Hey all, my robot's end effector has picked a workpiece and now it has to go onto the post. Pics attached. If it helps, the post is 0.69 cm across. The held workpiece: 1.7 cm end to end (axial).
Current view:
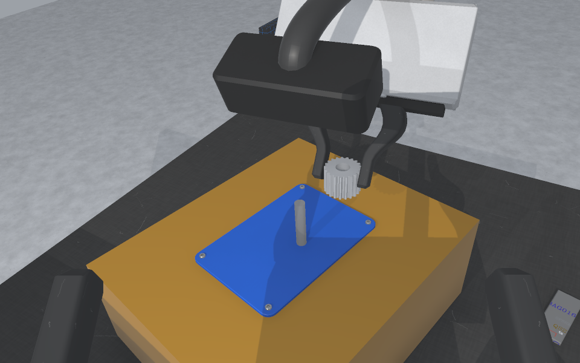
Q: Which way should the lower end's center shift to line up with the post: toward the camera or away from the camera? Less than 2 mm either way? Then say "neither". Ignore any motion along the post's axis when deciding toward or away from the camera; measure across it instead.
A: Toward
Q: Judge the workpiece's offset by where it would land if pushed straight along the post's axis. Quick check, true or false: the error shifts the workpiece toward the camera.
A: False
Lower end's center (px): (342, 188)
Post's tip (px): (299, 202)
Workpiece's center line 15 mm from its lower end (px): (342, 169)
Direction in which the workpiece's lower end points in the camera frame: [0.04, 0.81, 0.58]
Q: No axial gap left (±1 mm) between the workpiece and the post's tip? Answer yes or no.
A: Yes
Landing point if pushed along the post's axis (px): (342, 188)
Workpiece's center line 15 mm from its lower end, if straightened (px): (342, 169)
